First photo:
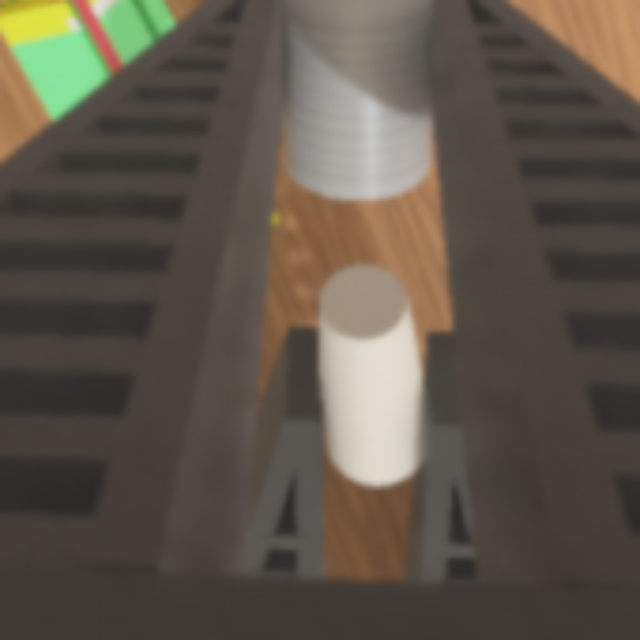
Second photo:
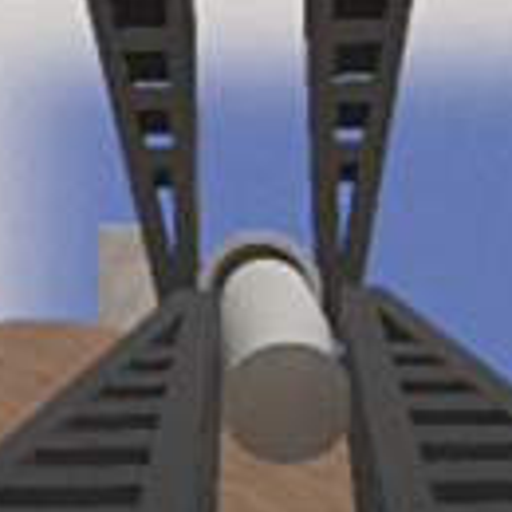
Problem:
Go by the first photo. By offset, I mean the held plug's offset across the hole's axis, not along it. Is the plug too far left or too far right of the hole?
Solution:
right
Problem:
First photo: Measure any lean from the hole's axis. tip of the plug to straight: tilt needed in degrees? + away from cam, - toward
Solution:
+22°
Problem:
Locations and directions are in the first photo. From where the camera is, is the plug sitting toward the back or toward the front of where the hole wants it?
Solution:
back
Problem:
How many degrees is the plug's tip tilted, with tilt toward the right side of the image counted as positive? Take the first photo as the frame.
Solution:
-3°
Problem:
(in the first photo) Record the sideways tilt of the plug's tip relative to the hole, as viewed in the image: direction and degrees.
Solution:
Left, 3°
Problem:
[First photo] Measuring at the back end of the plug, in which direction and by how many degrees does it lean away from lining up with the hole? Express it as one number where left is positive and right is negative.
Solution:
-3°
